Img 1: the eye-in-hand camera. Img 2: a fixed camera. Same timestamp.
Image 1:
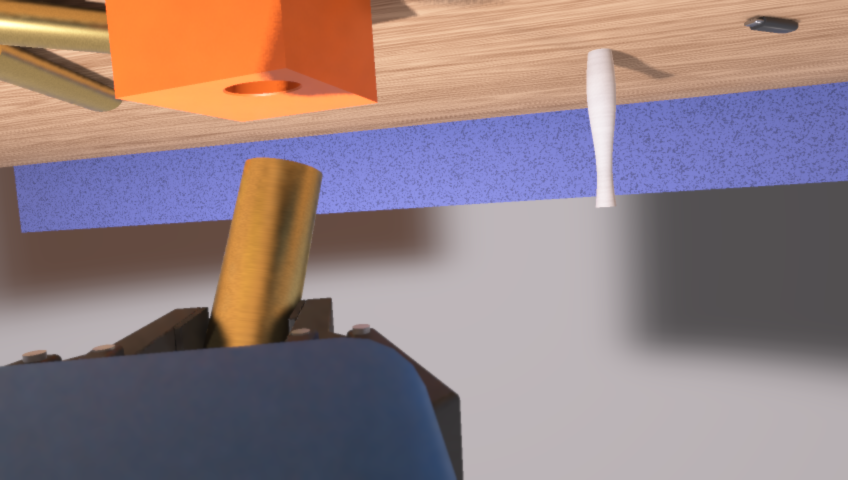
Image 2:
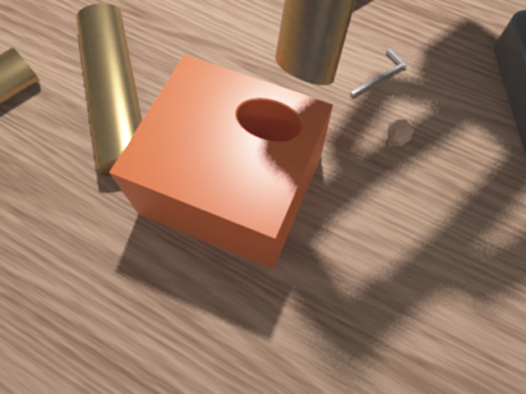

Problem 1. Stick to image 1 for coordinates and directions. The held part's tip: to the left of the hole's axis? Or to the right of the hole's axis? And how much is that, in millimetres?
6 mm right
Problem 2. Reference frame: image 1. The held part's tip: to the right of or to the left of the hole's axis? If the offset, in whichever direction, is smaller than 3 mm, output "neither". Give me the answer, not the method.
Right
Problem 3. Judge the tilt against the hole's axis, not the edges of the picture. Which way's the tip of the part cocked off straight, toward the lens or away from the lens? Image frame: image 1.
Away
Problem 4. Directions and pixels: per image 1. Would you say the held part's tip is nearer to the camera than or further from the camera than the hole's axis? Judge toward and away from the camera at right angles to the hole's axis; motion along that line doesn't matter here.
Nearer
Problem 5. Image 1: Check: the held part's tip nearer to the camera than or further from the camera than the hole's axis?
Nearer
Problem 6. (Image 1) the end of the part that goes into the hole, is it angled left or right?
right
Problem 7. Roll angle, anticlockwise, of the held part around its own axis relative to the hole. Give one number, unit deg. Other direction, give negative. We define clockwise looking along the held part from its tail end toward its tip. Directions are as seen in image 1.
-27
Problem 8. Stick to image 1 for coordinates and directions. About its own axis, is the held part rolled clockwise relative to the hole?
Yes
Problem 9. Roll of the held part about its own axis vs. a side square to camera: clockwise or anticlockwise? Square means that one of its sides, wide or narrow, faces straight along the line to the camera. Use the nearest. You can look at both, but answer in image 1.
Anticlockwise
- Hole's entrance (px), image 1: (262, 88)
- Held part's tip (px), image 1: (284, 169)
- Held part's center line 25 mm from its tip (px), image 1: (272, 230)
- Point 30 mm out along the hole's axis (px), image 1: (269, 164)
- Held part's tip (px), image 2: (304, 68)
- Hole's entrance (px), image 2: (269, 119)
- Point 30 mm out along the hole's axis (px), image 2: (269, 77)
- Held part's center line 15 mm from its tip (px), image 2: (311, 32)
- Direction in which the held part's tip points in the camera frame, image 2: [-0.13, 0.72, 0.68]
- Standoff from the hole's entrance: 33 mm
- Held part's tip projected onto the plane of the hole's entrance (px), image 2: (298, 115)
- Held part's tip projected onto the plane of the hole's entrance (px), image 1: (276, 80)
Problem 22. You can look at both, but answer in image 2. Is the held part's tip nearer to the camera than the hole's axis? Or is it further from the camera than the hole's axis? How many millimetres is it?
3 mm further
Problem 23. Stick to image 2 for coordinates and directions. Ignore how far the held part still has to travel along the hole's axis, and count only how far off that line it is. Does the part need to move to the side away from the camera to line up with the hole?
No
